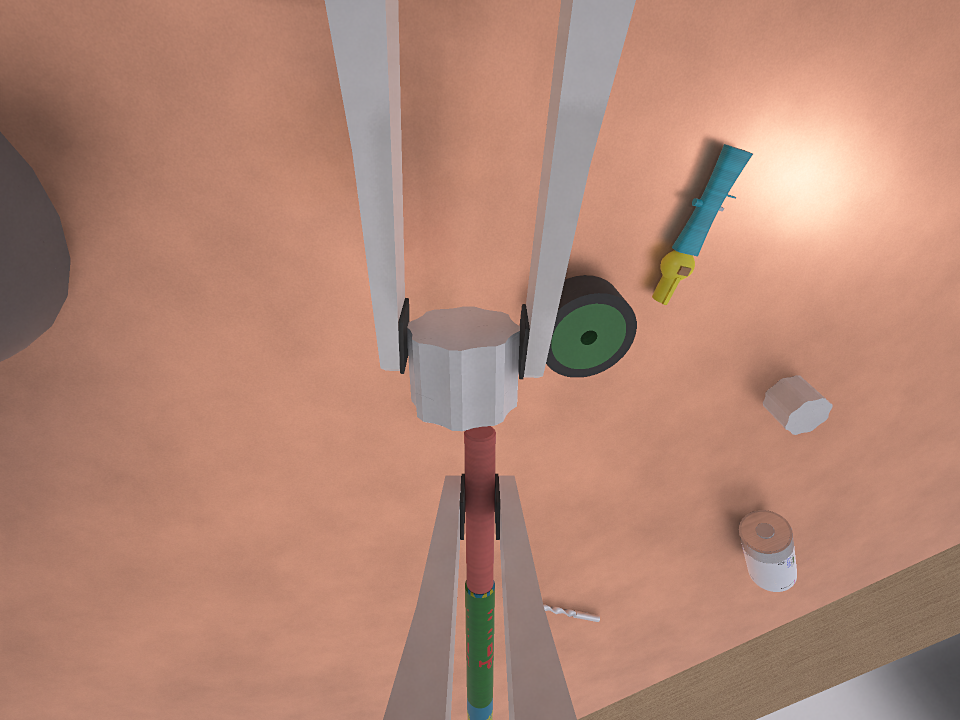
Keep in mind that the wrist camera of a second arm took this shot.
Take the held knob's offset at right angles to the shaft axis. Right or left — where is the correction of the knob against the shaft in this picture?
Right

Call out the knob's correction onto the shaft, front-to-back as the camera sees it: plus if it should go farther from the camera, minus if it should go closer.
+1.6 mm

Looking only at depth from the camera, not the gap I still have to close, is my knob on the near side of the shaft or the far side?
It's on the near side.

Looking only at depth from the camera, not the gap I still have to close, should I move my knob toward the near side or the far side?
Toward the far side.
